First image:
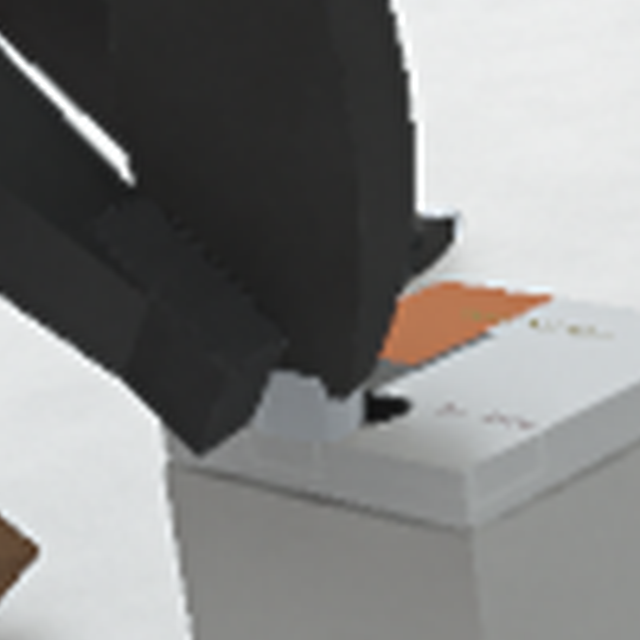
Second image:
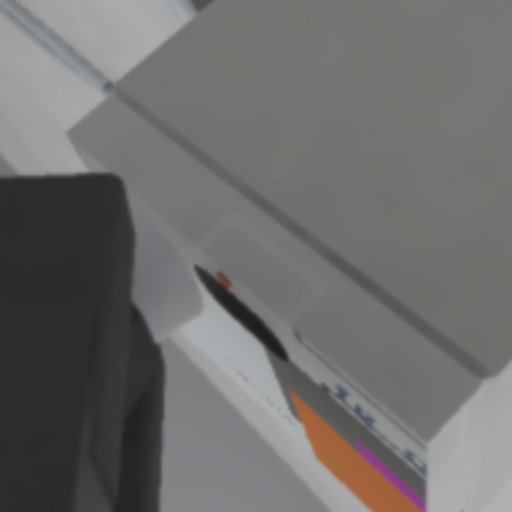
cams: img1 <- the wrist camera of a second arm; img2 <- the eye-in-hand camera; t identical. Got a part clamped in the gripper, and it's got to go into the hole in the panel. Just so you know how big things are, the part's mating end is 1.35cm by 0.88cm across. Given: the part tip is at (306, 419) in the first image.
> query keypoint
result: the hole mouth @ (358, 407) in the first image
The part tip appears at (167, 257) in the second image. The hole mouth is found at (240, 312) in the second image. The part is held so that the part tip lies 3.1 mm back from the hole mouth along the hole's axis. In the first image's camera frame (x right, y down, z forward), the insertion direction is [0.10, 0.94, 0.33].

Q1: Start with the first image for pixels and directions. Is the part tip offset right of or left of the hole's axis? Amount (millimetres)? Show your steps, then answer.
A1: Tip at (306, 419), hole at (358, 407)
Gap along the axis ≈ 3.1 mm
Pushed straight in, it lands at (310, 445)
Its miss has a component of 52.3 px left
Scale that way ≈ 8.54 px/mm
Offset = 52.3 / 8.54 = 6.1 mm
Final answer: 6.1 mm left
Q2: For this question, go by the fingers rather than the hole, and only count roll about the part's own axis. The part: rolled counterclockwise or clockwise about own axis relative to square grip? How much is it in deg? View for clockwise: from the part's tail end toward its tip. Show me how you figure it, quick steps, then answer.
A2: Across its tip, its midline runs from (260, 410) to (354, 429)
Square in the fingers, that would run from (267, 404) to (347, 435)
So it's rolled about 12° counterclockwise
Final answer: 12° counterclockwise
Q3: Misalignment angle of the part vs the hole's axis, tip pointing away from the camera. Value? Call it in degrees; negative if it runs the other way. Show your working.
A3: If it were straight, the part would be seen about 71° from end-on
It's seen about 60° from end-on
Its tail end leans 71 - 60 = 11° toward the camera, so its tip points away from the camera
Final answer: 11
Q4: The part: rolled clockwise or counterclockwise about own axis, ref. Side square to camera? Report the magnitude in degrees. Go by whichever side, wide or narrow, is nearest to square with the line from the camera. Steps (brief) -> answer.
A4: Across its tip, its midline runs from (260, 410) to (354, 429)
Square to the camera, that would run from (251, 428) to (362, 411)
So it's rolled about 36° clockwise
Final answer: 36° clockwise
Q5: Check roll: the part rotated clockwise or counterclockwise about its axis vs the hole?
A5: counterclockwise
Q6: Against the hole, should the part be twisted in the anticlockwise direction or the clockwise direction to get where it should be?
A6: clockwise
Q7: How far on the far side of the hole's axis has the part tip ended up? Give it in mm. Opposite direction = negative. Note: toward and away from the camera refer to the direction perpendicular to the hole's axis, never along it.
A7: -10.7
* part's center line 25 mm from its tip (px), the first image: (278, 224)
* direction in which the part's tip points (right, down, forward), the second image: [0.83, -0.51, 0.25]
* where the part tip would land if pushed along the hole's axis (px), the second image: (190, 236)
